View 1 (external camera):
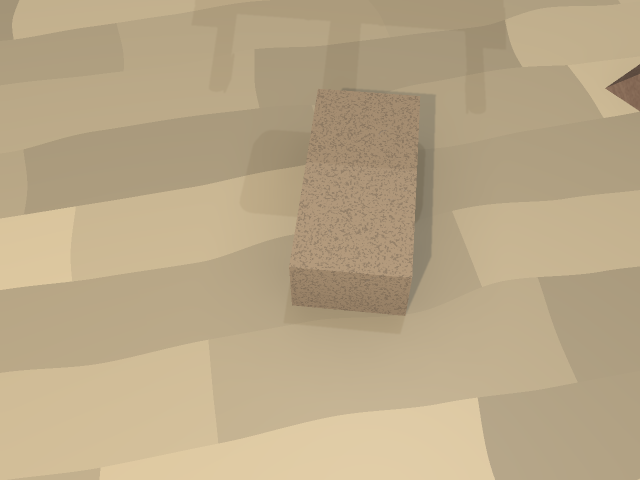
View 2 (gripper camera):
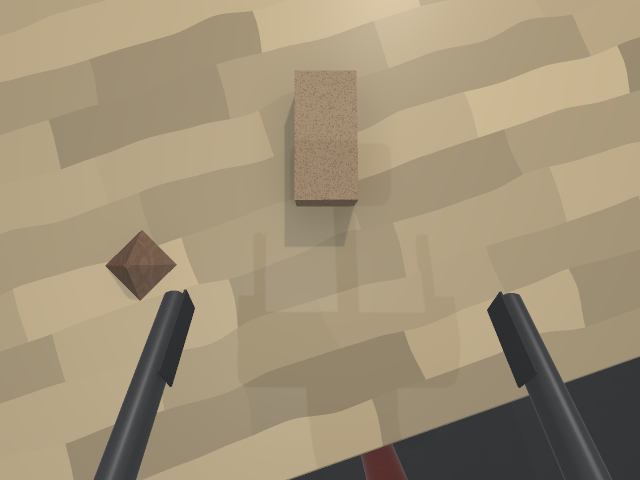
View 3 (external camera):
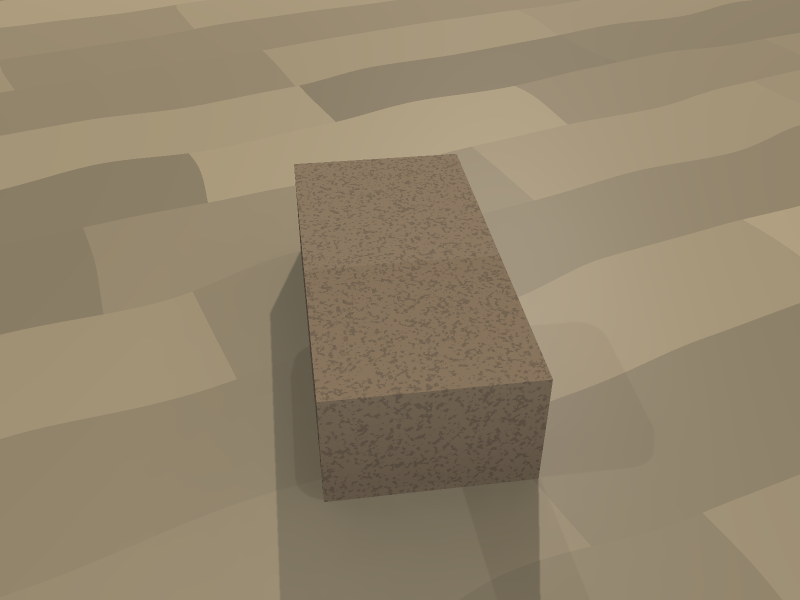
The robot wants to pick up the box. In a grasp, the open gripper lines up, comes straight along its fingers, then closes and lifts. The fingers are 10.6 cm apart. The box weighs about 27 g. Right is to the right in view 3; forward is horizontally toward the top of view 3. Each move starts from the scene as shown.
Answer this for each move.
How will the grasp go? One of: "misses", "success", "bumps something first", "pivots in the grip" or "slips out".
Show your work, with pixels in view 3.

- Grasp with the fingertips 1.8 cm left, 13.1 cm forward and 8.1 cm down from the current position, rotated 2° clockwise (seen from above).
Open fingertips: (160, 93) and (612, 76)
Their height above the table: 5.4 cm
Way in: clear.
Between the pads: nothing. They close 3.0 cm to the side of it.
Answer: misses

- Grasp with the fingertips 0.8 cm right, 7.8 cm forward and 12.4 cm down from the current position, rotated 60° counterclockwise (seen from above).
Open fingertips: (418, 563) and (573, 247)
Their height above the table: 1.2 cm
Way in: clear.
The fingers overlap it by 1.8 cm from their tips.
They meet a corner or a slope.
That's too steep for friction to hold.
Answer: slips out

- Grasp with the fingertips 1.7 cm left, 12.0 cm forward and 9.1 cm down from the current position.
Open fingertips: (161, 156) and (618, 131)
Their height above the table: 4.5 cm
Way in: clear.
Between the pads: nothing. They close 1.7 cm to the side of it.
Answer: misses
